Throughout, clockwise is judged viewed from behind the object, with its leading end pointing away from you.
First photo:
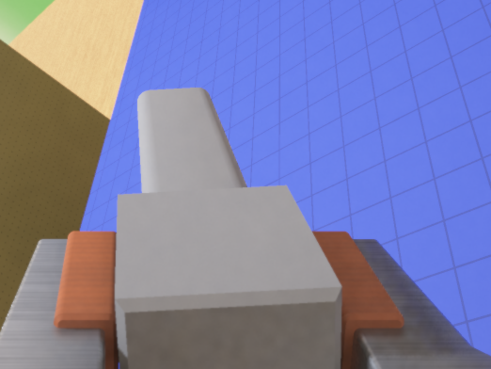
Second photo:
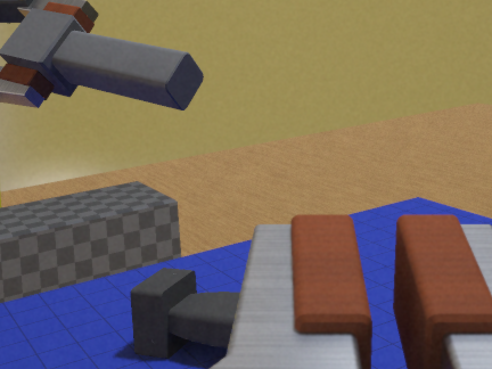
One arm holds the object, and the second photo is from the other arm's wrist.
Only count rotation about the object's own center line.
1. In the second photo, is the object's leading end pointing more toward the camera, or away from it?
Toward

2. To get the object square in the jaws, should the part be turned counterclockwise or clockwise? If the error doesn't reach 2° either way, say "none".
Clockwise

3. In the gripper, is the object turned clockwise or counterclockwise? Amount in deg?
3.4° counterclockwise
